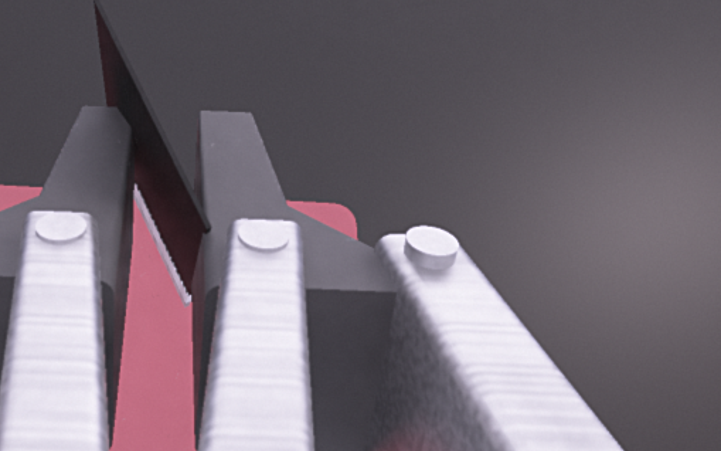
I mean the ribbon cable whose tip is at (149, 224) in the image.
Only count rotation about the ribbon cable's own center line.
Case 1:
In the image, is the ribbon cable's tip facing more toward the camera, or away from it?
Away
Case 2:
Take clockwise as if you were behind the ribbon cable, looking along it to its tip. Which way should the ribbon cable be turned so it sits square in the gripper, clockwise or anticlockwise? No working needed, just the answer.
Clockwise
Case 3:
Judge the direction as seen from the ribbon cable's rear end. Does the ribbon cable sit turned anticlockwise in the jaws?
Yes
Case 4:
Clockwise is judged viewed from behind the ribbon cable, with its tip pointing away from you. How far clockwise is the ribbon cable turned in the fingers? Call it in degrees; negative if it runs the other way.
-27
